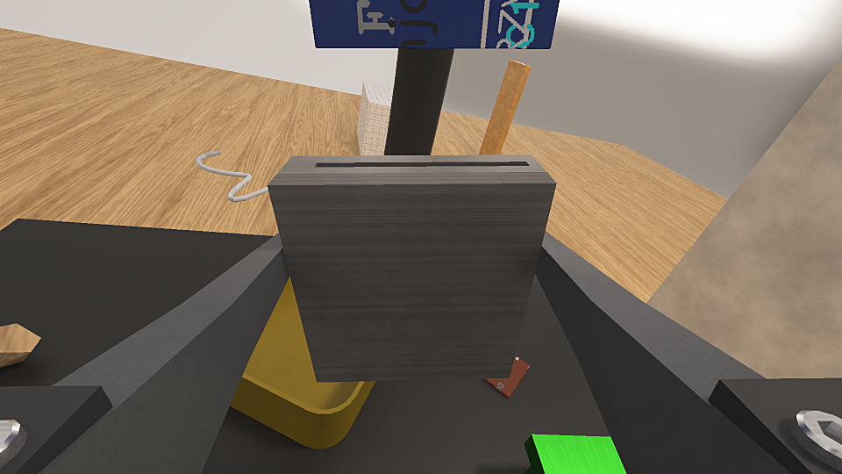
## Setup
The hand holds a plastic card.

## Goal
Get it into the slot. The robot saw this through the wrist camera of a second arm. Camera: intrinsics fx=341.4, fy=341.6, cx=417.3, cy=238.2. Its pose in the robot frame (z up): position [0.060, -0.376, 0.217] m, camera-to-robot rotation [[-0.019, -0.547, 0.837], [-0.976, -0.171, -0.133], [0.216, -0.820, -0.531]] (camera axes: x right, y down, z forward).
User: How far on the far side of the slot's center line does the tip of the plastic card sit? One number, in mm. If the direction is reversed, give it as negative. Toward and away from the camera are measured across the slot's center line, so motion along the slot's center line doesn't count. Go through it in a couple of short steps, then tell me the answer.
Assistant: Tip at (433, 48), slot at (422, 164)
Gap along the axis ≈ 26.6 mm
Pushed straight in, it lands at (430, 160)
Its miss has a component of 4.3 px to the far side
Scale that way ≈ 1.31 px/mm
Offset = 4.3 / 1.31 = 3.3 mm
Answer: 3.3
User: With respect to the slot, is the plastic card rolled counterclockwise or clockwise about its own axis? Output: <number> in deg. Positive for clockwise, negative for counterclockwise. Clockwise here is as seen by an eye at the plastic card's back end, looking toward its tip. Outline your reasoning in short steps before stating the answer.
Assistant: Across its tip, its midline runs from (321, 48) to (543, 48)
Matched to the slot, that would run from (321, 48) to (543, 48)
So it's rolled about 0°
Answer: 0
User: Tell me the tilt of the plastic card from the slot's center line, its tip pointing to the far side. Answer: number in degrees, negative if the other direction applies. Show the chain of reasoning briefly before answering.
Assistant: If it were straight, the plastic card would be seen about 86° from end-on
It's seen about 86° from end-on
Its back end leans 86 - 86 = 0°
Answer: 0
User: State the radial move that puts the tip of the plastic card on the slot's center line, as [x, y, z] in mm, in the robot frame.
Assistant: [-3.1, 2.3, -0.5]
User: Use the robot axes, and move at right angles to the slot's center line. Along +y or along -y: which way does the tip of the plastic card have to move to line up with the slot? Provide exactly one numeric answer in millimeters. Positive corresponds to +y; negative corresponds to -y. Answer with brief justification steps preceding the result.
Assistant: Move right ≈ -2.2 mm, along [-0.05, -0.98, 0.21]
Move to the far side ≈ -3.3 mm, along [1.00, -0.05, 0.00]
y: -2.2 × -0.98 + -3.3 × -0.05 = 2.3 mm
Answer: 2.3
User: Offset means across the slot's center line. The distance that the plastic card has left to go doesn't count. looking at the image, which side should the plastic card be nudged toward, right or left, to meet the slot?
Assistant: left
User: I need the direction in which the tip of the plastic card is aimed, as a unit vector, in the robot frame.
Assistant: [0.00, -0.21, -0.98]
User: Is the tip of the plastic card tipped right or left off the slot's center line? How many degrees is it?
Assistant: 0 degrees
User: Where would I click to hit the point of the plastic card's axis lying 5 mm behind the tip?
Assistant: (434, 22)
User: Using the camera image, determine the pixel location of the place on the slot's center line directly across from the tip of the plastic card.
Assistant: (424, 49)
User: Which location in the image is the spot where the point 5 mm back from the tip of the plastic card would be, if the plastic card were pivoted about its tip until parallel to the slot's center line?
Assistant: (434, 22)
